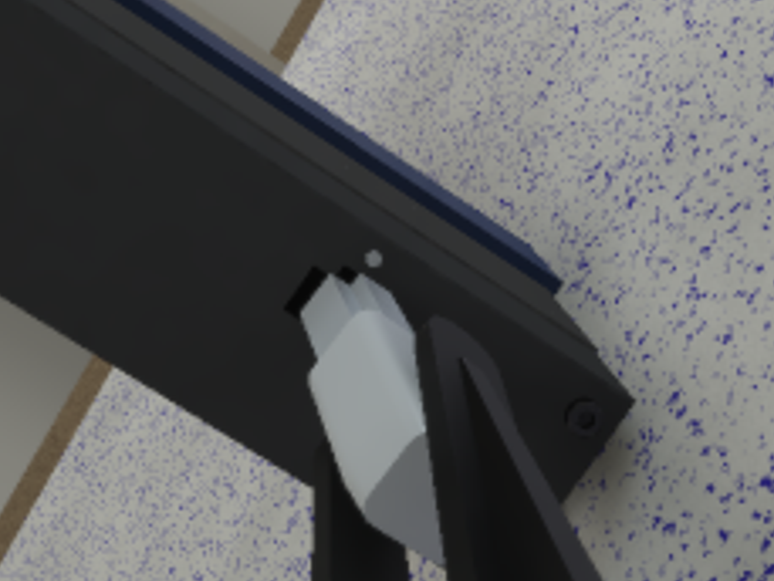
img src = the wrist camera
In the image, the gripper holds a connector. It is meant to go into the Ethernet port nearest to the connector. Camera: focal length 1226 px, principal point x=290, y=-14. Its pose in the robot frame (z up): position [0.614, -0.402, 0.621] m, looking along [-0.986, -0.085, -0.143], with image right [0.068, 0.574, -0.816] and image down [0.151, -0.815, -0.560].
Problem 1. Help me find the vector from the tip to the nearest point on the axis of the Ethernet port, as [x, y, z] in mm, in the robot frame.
[0.0, -0.7, 1.6]
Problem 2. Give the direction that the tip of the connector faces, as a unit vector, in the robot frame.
[-1.00, -0.03, 0.09]
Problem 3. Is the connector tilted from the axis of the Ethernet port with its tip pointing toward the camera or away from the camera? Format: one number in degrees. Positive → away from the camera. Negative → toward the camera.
-4.7
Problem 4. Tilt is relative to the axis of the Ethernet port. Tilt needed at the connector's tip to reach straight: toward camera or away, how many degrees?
Away, 4.7°
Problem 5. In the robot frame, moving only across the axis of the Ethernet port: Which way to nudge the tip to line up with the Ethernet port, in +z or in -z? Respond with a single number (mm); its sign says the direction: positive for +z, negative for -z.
1.6
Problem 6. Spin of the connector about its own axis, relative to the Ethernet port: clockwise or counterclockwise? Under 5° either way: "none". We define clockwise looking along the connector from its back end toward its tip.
none
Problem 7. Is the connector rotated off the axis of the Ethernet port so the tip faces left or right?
Left
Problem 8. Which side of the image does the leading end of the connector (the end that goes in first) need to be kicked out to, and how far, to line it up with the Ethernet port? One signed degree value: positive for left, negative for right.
-2.3°
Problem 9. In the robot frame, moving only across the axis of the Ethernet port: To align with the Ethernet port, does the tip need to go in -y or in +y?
-y
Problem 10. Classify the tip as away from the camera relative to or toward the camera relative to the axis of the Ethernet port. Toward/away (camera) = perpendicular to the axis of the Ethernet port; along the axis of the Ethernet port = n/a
Away
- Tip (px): x=349, y=315
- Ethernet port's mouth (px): x=336, y=311
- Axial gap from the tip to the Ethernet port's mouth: 0.7 mm
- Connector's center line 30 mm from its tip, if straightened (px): x=390, y=422
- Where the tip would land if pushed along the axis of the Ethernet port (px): x=348, y=313
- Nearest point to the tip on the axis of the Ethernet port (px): x=336, y=313
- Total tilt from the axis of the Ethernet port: 5.2°
